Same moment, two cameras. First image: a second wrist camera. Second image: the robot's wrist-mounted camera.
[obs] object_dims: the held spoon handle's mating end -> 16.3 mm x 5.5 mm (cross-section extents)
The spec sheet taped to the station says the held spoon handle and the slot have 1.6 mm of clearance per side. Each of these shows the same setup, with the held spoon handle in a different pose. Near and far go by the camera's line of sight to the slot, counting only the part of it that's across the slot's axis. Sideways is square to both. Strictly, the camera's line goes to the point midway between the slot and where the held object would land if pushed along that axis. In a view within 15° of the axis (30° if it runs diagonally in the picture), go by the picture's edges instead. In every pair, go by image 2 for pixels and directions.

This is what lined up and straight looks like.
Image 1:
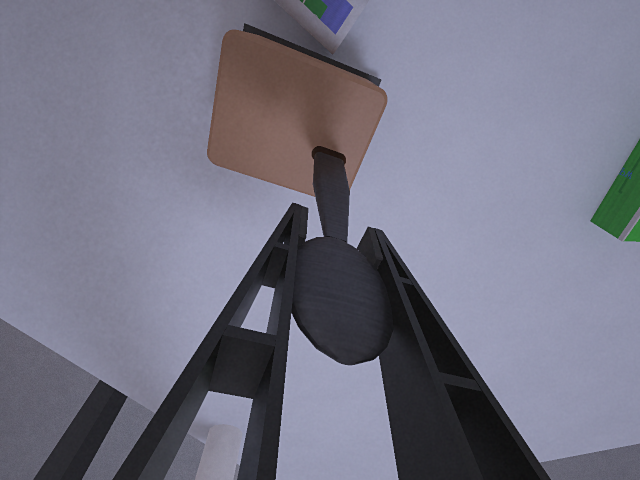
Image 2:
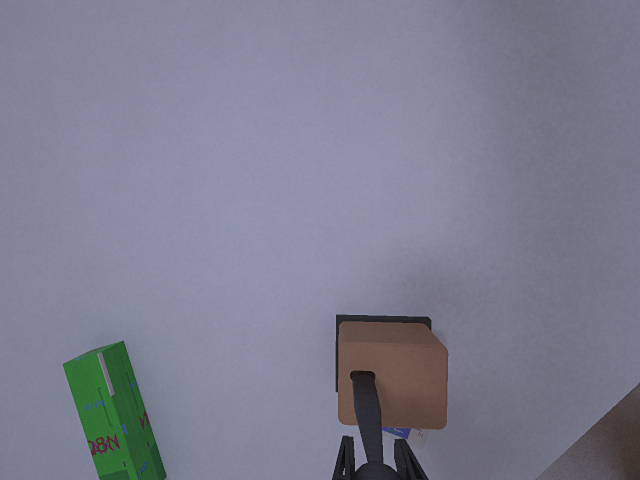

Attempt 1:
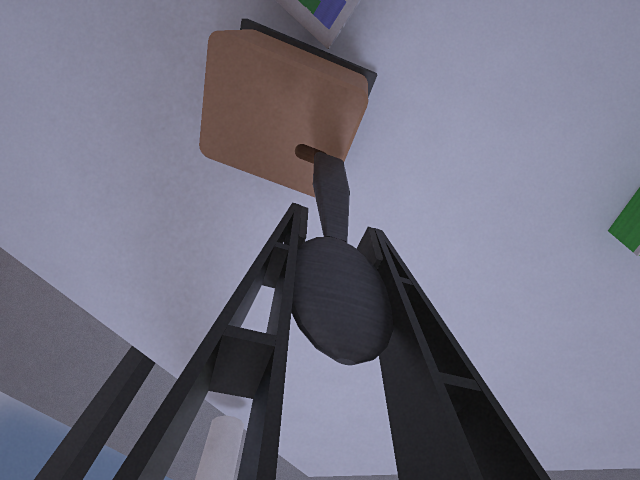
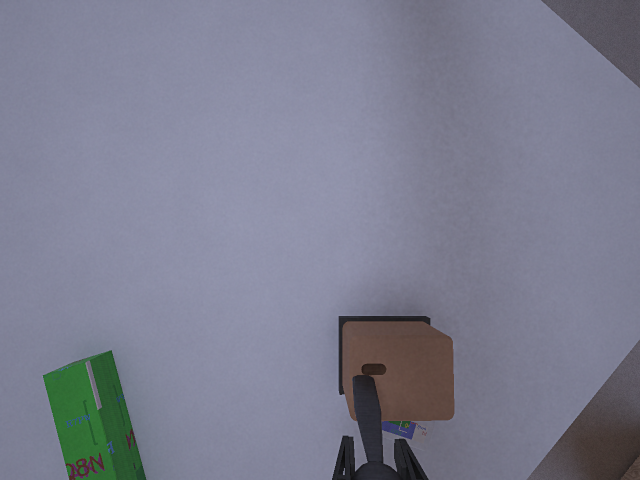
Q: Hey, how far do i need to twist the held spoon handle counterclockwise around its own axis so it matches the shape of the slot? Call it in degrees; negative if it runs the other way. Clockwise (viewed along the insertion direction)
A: 0
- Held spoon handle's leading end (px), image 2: (362, 377)

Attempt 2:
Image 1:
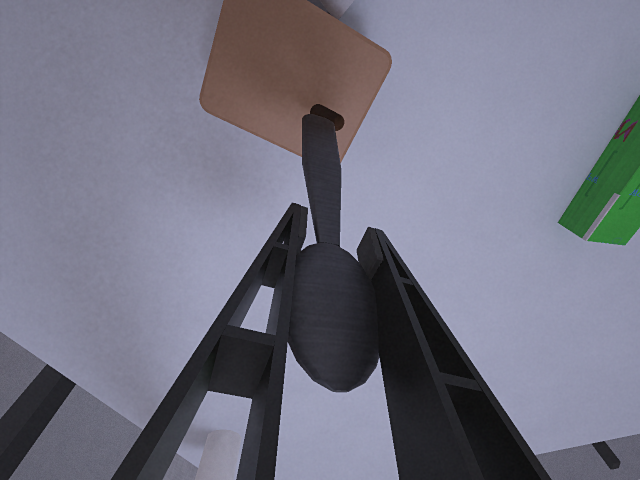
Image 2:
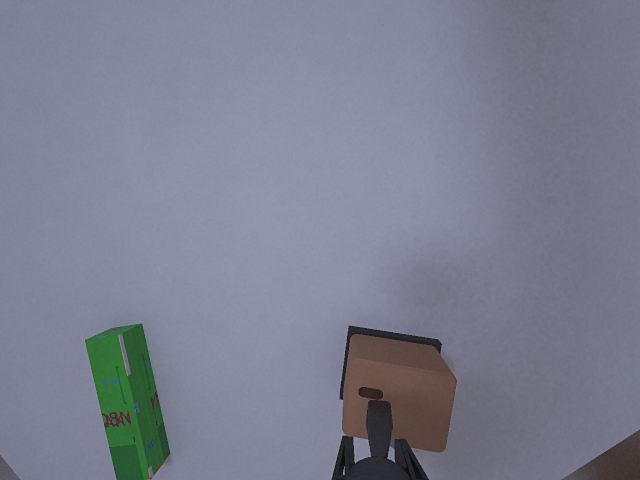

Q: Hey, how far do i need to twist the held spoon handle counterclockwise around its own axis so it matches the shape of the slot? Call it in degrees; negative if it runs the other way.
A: -8
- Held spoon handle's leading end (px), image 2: (379, 402)

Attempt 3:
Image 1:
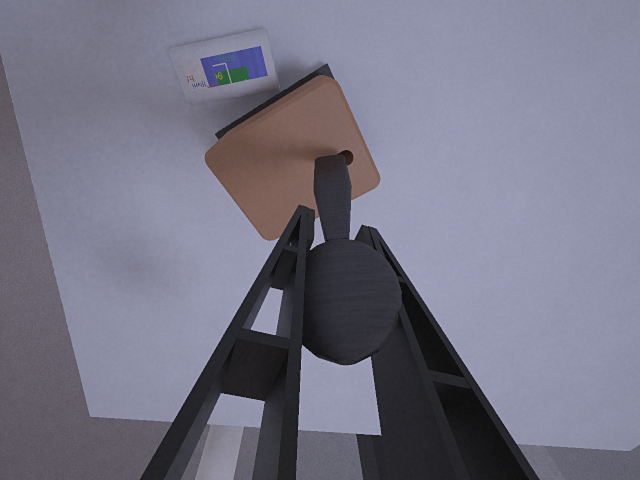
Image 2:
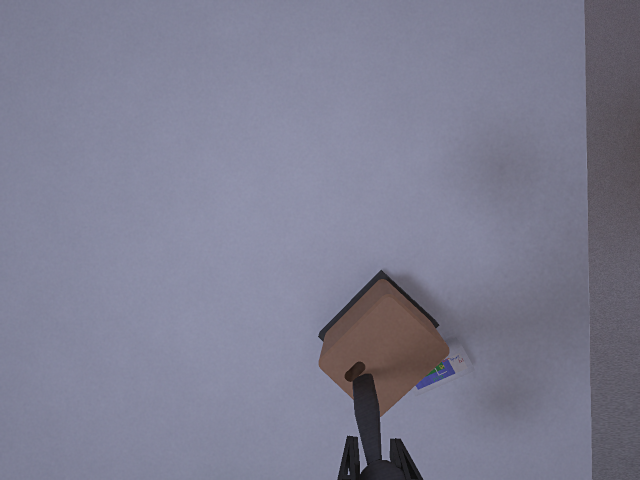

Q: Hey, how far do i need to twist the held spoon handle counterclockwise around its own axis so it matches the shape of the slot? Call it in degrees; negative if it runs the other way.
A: 21

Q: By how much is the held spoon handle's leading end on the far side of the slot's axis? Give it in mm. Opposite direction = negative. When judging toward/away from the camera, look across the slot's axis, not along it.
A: 2
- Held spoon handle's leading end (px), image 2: (362, 377)

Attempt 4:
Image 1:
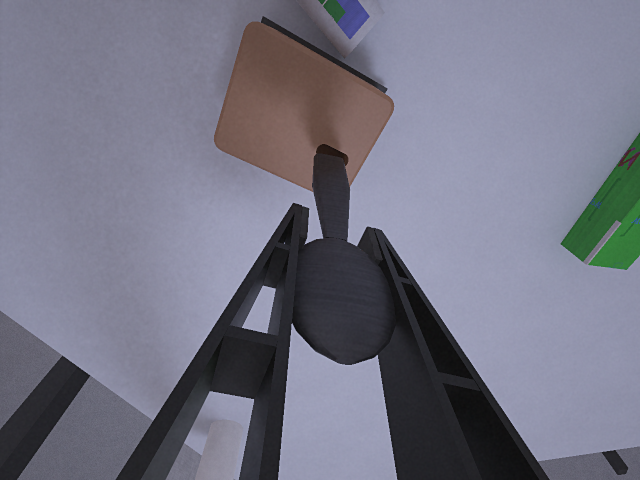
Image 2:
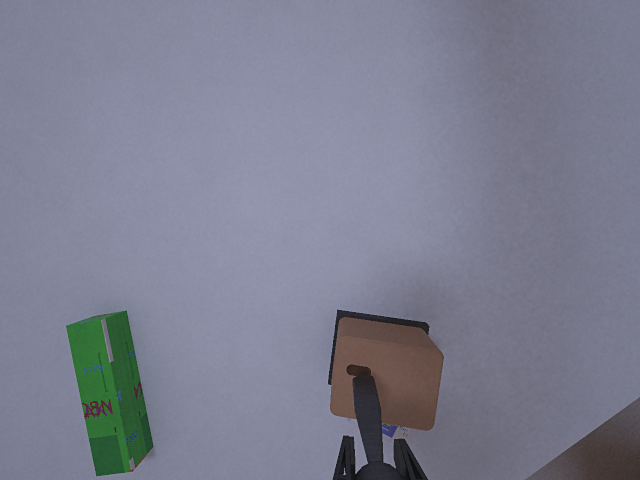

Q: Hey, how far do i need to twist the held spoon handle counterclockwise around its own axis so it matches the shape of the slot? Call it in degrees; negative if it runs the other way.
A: -15

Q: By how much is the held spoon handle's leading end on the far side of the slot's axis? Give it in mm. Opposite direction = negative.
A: 1
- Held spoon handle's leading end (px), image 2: (362, 377)

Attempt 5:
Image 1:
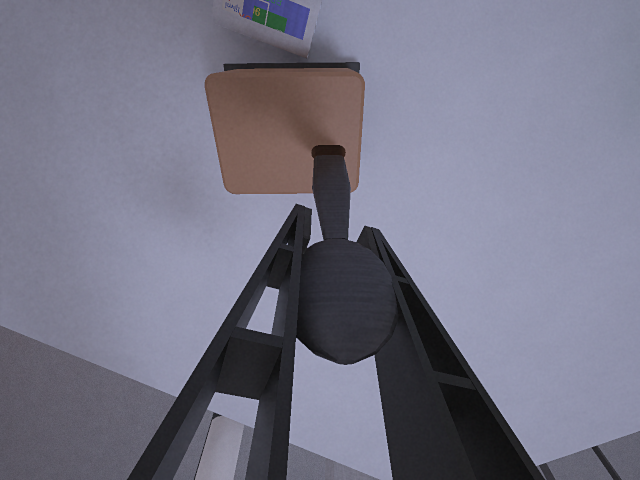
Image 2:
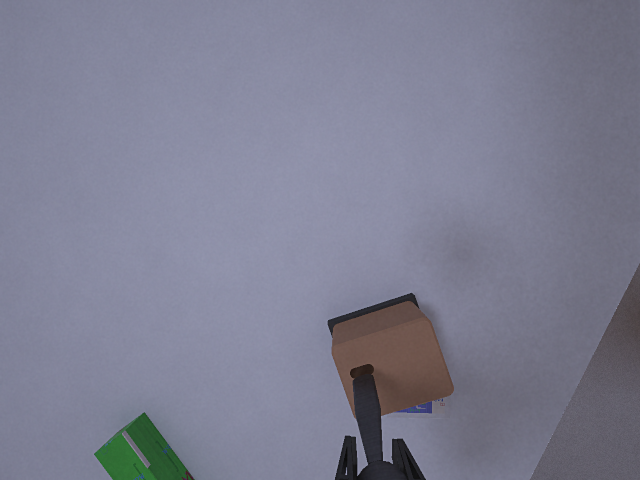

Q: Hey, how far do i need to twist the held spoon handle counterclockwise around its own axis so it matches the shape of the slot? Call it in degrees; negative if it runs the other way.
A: 0

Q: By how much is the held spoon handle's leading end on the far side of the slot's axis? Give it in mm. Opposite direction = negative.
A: 0
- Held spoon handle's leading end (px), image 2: (362, 377)
